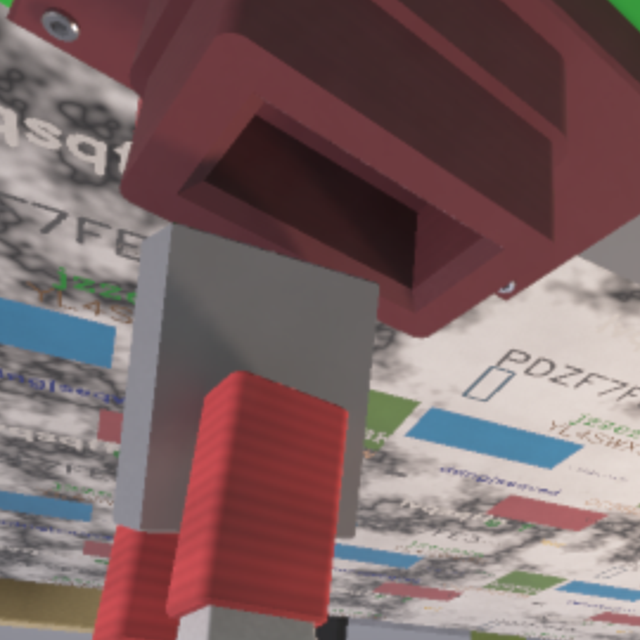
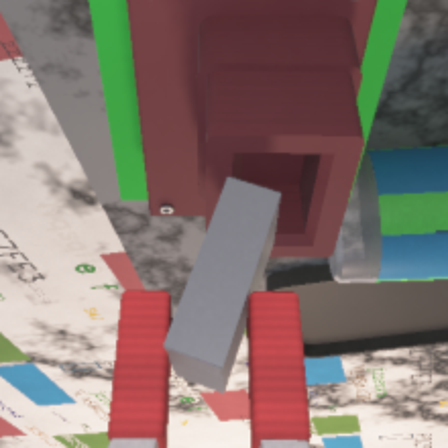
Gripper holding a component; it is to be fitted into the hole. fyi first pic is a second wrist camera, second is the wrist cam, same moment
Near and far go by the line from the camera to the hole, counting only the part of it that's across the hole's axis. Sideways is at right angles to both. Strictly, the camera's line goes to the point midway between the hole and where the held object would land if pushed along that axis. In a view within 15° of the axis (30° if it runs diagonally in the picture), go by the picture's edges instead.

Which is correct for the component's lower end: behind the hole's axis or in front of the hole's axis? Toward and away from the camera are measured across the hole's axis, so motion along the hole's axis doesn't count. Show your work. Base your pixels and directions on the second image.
The second image: leading end at (252, 210), hole at (276, 203)
The first image: leading end at (267, 261), hole at (348, 222)
Let g be the gap along the axis, d the offset away from the second image's camera, and s the offset to the right in the second image
s ≈ -4.9 mm
In the second image it looks 1.1 mm out along the axis: 0.83 g + 0.56 d + 0.01 s = 1.1
In the first image it looks -8.6 mm across the axis (right is positive): 0.93 d + 0.37 s = -8.6
Solving: g = 6.3 mm, d = -7.3 mm
Answer: in front
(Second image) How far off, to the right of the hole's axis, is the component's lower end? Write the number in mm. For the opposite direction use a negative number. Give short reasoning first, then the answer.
Leading end at (252, 210), hole at (276, 203)
Gap along the axis ≈ 6.4 mm
Pushed straight in, it lands at (251, 184)
Its miss has a component of 23.8 px to the left
Scale that way ≈ 4.89 px/mm
Offset = 23.8 / 4.89 = 4.9 mm
Answer: -4.9
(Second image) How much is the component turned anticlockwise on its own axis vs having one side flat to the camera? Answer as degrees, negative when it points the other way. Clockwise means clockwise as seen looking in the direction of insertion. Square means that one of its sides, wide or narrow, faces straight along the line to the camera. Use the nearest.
6
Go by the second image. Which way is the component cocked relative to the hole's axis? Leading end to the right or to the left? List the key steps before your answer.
Leading end at (252, 210)
30 mm back along its center line: (199, 362)
If it were straight, that would be at (259, 362)
The difference has a component of 61.9 px to the left
At about 5.89 px/mm, that's 61.9 / 5.89 = 10.5 mm
Its back end leans asin(10.5 / 30) = 20° that way, so its leading end points to the right
Answer: right
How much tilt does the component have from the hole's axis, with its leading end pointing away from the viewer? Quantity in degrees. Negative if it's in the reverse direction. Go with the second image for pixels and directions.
-9
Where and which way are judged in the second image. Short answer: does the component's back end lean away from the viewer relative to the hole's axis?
yes
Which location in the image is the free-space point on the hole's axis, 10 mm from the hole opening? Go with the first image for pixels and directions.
(340, 290)
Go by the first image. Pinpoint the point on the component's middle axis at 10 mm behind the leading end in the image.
(258, 346)
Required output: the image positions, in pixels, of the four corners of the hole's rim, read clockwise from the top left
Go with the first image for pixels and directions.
(262, 115), (483, 249), (411, 301), (200, 194)
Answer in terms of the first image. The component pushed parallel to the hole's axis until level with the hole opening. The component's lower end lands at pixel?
(274, 218)
